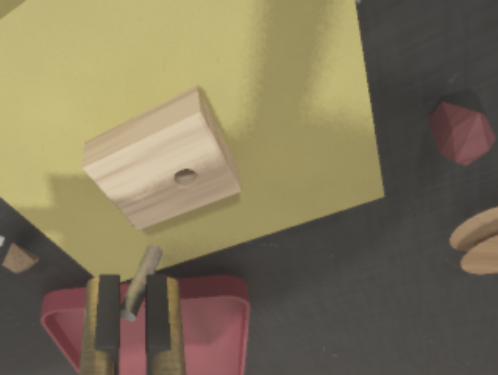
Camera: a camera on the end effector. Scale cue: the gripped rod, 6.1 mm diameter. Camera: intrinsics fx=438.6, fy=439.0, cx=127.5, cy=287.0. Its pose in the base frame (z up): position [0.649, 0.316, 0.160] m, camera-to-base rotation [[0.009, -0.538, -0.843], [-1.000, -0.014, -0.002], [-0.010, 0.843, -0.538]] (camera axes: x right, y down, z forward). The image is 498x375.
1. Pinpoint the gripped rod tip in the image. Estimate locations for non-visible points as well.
(154, 250)
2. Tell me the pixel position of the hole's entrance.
(185, 178)
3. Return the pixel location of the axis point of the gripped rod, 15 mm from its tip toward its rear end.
(140, 283)
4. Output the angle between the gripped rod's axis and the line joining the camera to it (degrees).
54
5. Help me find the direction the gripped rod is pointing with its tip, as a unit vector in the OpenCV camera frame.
[0.35, -0.79, 0.51]
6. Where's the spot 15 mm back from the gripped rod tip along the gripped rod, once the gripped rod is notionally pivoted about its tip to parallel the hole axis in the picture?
(155, 285)
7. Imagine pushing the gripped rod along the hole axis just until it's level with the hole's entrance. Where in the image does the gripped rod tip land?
(154, 228)
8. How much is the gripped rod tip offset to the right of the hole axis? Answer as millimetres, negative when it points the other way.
-11.8
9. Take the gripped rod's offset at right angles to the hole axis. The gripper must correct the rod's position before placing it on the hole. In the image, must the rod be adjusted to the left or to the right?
To the right
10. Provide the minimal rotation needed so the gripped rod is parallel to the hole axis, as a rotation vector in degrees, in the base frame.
[20, 0, 0]
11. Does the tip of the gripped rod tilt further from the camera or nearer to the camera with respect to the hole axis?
further
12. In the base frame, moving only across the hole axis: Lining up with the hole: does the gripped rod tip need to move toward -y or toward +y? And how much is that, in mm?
8.8 mm -y
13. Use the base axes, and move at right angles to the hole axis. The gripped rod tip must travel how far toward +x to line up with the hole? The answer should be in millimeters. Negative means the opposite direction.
24.8
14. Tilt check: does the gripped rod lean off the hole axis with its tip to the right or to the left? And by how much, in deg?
20 degrees right
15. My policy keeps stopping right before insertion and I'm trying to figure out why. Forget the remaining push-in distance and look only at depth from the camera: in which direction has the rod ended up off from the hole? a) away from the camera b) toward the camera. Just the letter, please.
a
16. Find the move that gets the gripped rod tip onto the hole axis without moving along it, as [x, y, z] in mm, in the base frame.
[24.8, -8.8, 0.0]
